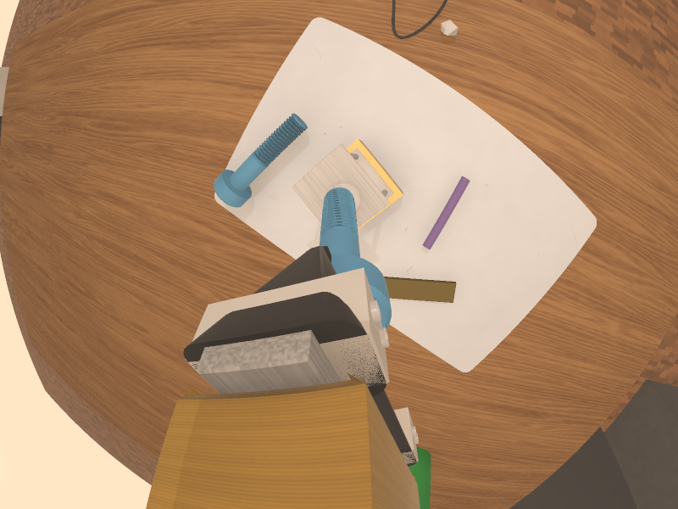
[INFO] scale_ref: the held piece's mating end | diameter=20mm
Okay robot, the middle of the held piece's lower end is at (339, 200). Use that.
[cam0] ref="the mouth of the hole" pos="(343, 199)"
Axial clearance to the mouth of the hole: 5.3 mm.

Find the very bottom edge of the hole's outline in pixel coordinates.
(343, 214)
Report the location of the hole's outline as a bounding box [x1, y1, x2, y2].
[328, 183, 359, 215]
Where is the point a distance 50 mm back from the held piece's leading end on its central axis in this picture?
(339, 242)
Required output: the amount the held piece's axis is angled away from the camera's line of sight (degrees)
24 degrees
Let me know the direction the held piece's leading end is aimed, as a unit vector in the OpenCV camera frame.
[0.00, -0.57, 0.82]
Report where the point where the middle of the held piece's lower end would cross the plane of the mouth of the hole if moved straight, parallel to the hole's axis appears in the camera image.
(341, 199)
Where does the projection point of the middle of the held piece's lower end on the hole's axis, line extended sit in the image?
(342, 200)
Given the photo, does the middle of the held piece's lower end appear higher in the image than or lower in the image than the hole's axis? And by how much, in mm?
lower, 0.4 mm
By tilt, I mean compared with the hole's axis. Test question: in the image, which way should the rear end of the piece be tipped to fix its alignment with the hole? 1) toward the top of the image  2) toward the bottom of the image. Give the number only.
1
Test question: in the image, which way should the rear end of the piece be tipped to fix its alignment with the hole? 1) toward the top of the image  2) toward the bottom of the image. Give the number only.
1
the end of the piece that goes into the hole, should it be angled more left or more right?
right
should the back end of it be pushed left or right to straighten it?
left
